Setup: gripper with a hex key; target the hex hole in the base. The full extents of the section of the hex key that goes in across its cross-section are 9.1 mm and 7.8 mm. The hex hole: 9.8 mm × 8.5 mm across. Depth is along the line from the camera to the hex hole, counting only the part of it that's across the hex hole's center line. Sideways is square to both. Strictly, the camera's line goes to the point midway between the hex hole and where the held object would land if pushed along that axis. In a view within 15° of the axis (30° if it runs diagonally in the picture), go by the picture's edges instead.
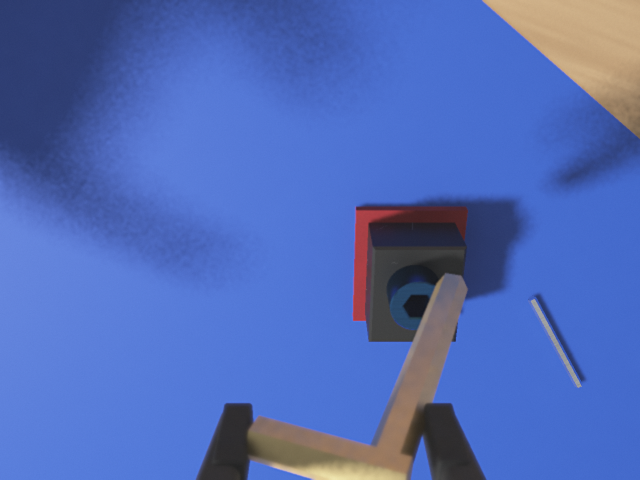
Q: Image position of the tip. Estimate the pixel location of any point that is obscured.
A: [452, 285]
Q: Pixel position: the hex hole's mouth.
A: [418, 307]
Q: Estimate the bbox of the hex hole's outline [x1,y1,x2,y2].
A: [404, 295, 432, 318]
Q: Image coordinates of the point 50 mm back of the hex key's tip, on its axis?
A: [415, 388]
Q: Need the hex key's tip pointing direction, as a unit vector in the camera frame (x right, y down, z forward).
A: [0.35, -0.41, 0.84]
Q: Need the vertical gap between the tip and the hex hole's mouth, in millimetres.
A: 12 mm
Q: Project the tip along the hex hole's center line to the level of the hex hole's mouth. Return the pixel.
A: [444, 266]
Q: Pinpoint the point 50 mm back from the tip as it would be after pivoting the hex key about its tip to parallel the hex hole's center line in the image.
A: [497, 398]
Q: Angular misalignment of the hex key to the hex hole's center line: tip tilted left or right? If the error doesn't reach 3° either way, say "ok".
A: right
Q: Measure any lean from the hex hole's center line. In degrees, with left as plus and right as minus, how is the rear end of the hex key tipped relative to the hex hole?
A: +19.2°
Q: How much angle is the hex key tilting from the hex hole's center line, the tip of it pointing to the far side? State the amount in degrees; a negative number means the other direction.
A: 7.7
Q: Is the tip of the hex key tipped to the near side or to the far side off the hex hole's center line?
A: far side
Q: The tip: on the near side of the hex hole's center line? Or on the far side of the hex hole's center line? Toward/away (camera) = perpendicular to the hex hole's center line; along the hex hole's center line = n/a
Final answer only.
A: near side
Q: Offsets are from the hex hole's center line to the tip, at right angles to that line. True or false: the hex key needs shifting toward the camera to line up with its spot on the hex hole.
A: False
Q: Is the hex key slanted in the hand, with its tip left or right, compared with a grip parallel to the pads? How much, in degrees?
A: right, 20.7°
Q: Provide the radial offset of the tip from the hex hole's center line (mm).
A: 16 mm
